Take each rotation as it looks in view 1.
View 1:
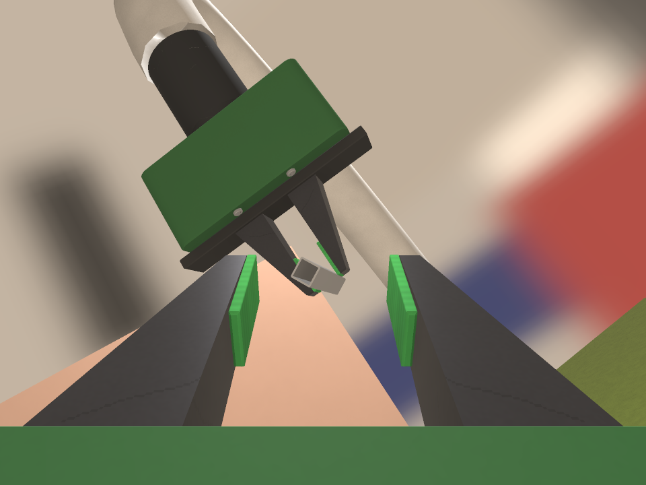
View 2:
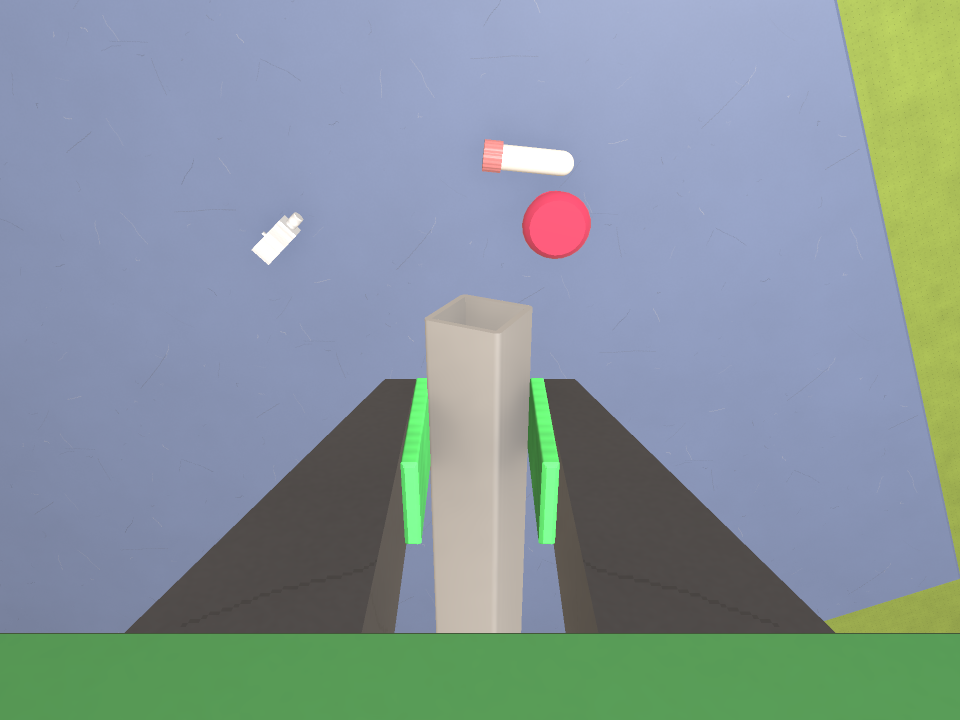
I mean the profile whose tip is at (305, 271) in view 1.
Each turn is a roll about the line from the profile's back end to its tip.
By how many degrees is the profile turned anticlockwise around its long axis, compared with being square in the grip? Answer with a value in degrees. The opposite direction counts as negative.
26.9
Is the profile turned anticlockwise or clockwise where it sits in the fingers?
Anticlockwise
